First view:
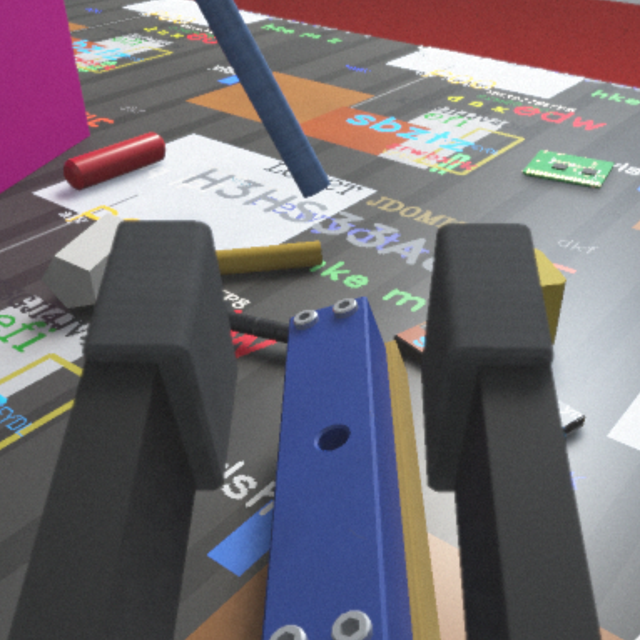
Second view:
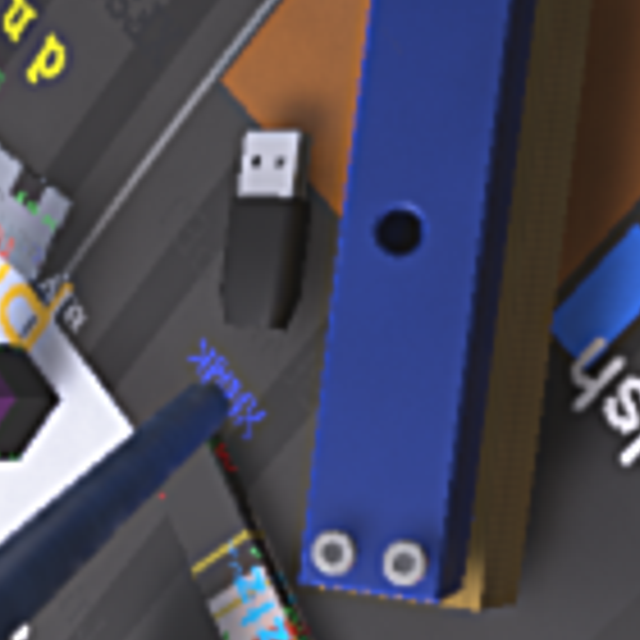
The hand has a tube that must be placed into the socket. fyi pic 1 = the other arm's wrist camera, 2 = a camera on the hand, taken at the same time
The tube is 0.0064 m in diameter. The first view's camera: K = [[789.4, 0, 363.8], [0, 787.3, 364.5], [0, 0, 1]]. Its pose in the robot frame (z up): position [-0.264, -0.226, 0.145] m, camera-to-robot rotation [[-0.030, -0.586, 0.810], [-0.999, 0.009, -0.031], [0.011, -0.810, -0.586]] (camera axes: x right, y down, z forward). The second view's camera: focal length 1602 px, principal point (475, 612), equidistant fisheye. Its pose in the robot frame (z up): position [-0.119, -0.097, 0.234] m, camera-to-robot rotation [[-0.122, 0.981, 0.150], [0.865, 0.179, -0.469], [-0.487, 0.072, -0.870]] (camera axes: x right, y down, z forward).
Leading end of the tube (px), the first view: (317, 190)
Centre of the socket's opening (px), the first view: (332, 437)
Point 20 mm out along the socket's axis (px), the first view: (298, 364)
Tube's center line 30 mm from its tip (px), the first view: (241, 51)
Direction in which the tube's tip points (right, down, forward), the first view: [0.46, 0.80, 0.39]
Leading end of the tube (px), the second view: (204, 405)
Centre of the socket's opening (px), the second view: (399, 230)
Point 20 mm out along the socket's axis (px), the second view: (364, 214)
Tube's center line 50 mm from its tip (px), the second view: (94, 506)
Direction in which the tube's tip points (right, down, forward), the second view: [0.05, -0.31, 0.95]
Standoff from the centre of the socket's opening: 42.1 mm
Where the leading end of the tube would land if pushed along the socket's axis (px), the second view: (304, 405)
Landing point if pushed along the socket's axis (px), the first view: (377, 349)
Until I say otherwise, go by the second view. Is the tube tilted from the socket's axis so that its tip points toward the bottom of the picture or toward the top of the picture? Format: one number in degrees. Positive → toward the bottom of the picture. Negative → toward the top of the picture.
-9
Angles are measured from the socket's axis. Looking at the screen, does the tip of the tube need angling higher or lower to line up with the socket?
Lower
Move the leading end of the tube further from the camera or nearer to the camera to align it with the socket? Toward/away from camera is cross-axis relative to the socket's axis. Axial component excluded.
Nearer
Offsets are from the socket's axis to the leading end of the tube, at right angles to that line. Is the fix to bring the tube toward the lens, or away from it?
Toward the lens, 9.0 mm.
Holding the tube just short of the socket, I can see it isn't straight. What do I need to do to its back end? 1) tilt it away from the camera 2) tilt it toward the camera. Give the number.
1
